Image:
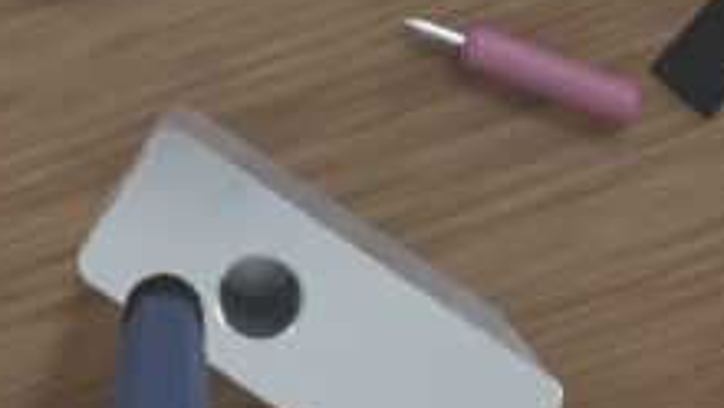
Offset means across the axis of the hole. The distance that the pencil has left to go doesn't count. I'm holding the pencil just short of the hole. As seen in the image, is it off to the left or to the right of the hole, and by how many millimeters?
To the left, 13.7 mm
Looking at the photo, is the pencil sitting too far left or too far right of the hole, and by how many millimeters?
Too far left, 13.7 mm
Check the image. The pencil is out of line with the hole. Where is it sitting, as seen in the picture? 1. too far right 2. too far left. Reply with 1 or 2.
2
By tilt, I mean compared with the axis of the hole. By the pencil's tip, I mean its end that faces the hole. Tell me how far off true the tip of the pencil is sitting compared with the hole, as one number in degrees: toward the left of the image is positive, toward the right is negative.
2°
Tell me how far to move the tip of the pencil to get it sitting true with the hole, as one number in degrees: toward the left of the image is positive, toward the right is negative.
-2°
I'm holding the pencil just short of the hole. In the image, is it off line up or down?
up
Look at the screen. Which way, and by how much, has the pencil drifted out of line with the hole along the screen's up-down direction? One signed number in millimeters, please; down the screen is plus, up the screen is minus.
-13.1 mm
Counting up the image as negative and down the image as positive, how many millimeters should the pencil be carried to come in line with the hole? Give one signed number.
+13.1 mm
